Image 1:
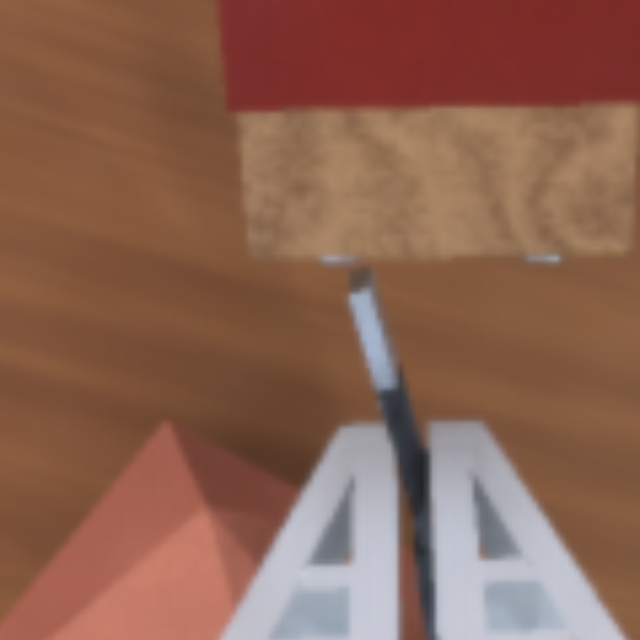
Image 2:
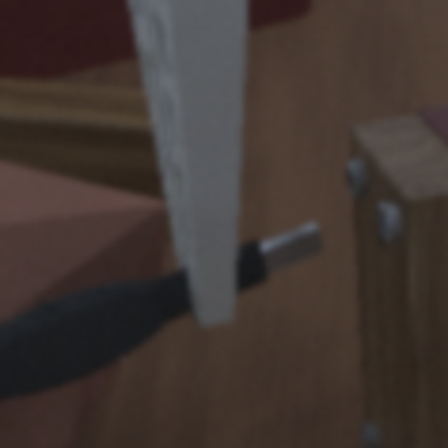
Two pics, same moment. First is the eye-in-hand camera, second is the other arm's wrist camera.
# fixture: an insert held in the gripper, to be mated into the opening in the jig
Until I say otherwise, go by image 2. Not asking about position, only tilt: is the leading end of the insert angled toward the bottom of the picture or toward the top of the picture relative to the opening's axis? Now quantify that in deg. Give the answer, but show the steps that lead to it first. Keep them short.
Leading end at [318, 237]
30 mm back along its center line: [109, 322]
If it were straight, that would be at [91, 279]
The difference has a component of 45.4 px toward the bottom of the picture
At about 7.85 px/mm, that's 45.4 / 7.85 = 5.8 mm
Its back end leans asin(5.8 / 30) = 11° that way, so its leading end points toward the top of the picture
Answer: Up, 11°

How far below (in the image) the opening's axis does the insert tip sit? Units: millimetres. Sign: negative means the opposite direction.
-0.7

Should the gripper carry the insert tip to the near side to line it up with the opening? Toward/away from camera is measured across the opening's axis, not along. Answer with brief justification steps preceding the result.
Image 2: leading end at [318, 237], opening at [381, 231]
Image 1: leading end at [360, 279], opening at [453, 206]
Let g be the gap along the axis, d the offset away from image 2's camera, and s the offset downward in image 2
s ≈ -0.7 mm
In image 2 it looks 8.3 mm out along the axis: 0.97 g + 0.26 d = 8.3
In image 1 it looks -7.0 mm across the axis (right is positive): -0.87 d + 0.49 s = -7.0
Solving: g = 6.5 mm, d = 7.7 mm
Answer: Yes

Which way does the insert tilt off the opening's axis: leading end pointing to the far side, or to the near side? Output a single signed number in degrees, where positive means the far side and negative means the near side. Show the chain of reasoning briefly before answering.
If it were straight, the insert would be seen about 77° from end-on
It's seen about 70° from end-on
Its back end leans 77 - 70 = 7° to the near side, so its leading end points to the far side
Answer: 7

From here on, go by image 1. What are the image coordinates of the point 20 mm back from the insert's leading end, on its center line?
[422, 496]

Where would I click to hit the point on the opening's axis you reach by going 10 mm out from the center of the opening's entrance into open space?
[456, 339]

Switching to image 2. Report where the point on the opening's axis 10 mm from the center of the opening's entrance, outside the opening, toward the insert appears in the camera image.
[306, 244]

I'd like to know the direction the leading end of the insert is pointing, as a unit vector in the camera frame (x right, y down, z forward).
[0.83, -0.36, 0.42]

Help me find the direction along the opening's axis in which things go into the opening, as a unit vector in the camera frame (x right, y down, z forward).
[0.93, -0.18, 0.32]

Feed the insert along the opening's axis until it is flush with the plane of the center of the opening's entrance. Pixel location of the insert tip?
[365, 228]

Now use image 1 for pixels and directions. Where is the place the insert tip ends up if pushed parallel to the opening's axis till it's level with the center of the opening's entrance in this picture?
[355, 193]
